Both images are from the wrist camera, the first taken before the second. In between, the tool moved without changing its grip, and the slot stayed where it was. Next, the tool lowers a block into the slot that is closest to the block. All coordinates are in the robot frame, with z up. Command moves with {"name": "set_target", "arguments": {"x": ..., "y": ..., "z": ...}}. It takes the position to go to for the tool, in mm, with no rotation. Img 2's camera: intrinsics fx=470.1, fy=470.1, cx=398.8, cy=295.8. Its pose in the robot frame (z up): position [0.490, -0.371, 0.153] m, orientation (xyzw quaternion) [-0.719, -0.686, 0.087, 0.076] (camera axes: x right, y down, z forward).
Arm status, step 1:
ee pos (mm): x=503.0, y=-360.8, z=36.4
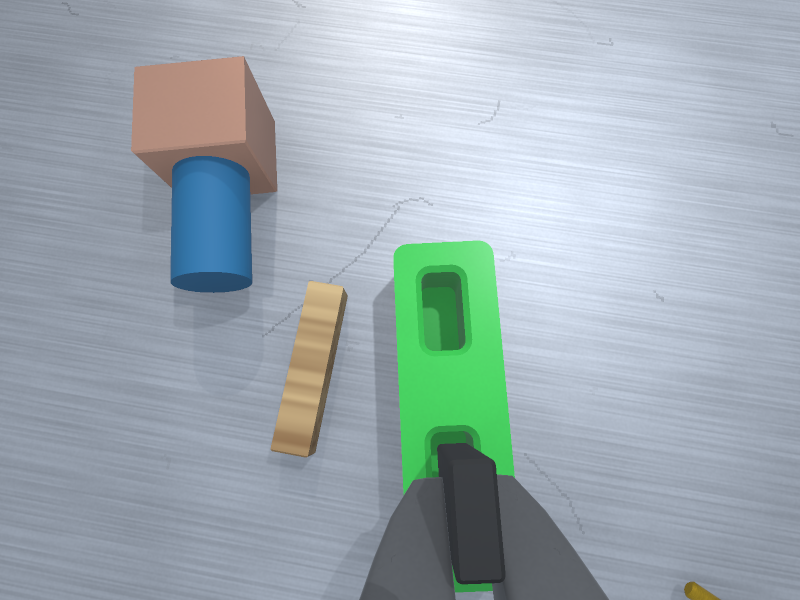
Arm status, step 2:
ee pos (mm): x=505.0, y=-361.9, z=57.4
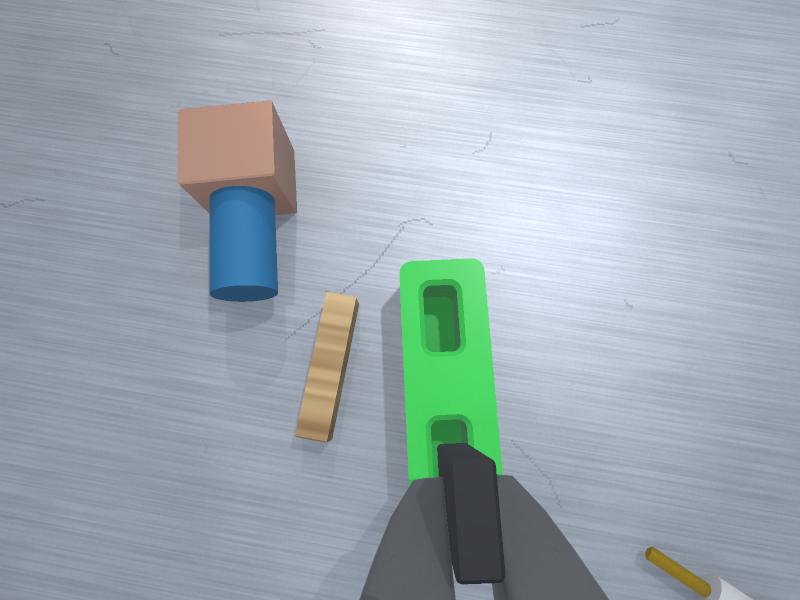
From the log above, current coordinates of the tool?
x=505.0, y=-361.9, z=57.4
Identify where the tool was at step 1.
x=503.0, y=-360.8, z=36.4
